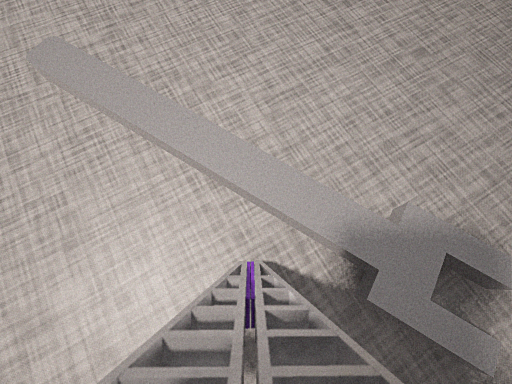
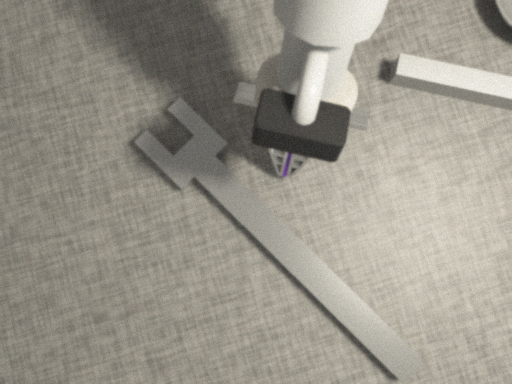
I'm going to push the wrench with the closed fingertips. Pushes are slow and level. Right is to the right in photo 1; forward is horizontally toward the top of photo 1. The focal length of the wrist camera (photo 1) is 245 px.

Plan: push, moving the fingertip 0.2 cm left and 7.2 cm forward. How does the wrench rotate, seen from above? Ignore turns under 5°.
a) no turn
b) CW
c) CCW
a
